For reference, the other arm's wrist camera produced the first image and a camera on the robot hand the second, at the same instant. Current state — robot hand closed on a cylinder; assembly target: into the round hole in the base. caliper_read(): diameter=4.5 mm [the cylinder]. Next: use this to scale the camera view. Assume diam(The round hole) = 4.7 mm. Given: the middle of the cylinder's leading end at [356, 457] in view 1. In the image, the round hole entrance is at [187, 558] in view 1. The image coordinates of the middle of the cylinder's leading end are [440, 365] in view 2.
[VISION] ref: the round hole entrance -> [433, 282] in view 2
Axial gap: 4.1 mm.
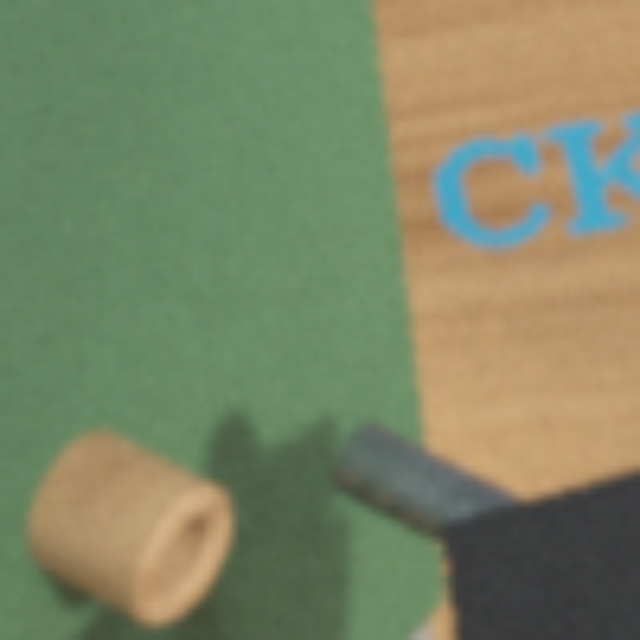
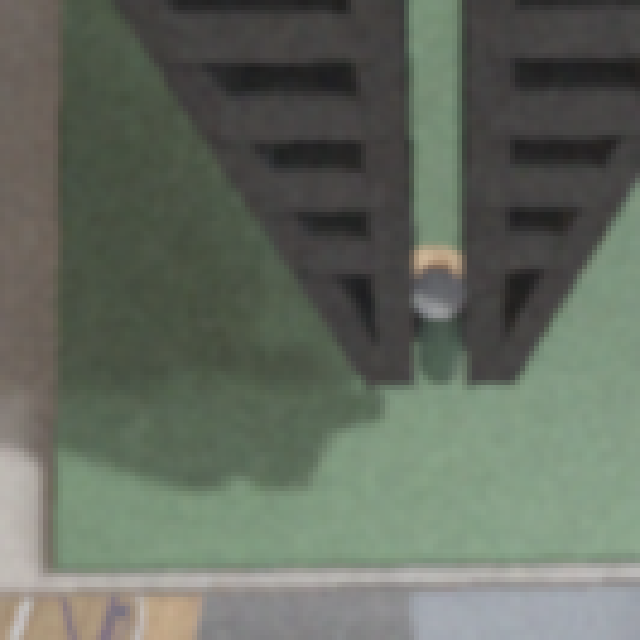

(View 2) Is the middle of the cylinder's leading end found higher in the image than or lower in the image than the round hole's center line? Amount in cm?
lower, 1.05 cm

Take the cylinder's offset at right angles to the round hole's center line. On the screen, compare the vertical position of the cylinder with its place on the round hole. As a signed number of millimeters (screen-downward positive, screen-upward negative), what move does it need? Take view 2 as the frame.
-10.5 mm
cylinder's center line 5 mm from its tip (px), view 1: [428, 494]
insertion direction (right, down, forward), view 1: [-0.83, -0.39, 0.40]
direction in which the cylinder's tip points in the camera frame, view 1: [-0.83, -0.39, 0.41]
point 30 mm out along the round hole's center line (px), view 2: [431, 185]
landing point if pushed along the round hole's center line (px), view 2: [440, 373]
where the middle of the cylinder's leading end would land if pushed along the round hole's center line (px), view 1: [299, 428]

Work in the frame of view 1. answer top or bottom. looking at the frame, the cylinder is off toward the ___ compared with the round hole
top

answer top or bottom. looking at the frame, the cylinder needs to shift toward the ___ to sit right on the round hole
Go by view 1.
bottom
